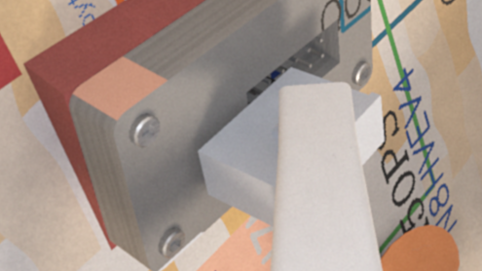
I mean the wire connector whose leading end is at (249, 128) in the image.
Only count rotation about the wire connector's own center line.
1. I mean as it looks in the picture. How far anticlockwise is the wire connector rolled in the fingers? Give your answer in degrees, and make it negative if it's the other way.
0

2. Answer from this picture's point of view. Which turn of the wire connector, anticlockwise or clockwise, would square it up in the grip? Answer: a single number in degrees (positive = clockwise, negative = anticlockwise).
0
